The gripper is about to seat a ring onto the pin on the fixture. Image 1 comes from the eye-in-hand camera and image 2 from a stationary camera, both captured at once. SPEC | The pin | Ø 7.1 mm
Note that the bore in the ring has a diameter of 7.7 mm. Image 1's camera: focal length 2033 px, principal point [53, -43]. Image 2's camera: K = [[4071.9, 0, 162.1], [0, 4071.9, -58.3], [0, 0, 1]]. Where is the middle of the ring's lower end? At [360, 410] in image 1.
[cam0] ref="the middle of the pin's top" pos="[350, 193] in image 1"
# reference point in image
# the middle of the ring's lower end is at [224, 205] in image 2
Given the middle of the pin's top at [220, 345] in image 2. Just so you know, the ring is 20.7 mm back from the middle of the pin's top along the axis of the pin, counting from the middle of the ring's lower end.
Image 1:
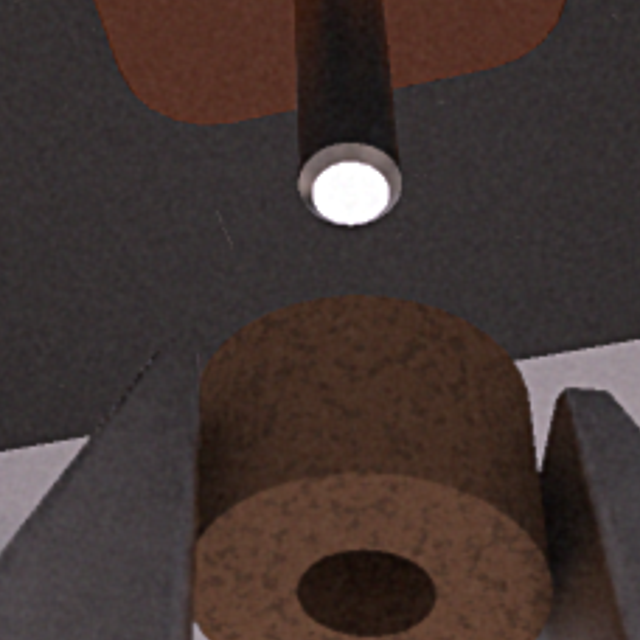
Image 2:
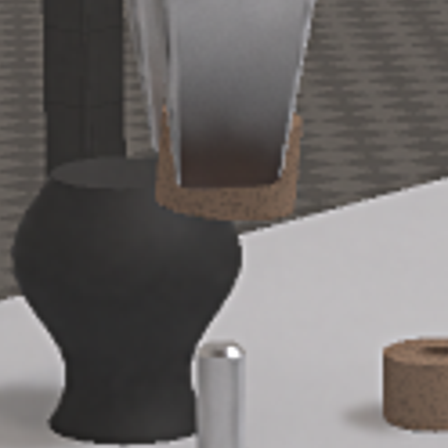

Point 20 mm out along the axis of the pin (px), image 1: [363, 392]
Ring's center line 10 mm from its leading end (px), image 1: [364, 545]
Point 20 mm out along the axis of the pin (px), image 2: [219, 210]
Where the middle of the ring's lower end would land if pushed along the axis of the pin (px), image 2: [226, 344]
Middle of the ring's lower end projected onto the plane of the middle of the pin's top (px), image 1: [348, 202]

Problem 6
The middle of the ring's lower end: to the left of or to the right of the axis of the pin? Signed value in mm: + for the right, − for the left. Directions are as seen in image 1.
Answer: 0

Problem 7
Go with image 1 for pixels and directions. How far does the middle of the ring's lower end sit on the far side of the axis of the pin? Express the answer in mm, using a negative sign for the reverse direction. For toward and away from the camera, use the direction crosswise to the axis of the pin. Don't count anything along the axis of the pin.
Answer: 1

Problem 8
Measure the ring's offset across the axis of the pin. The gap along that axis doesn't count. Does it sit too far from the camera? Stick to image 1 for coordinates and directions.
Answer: Yes.
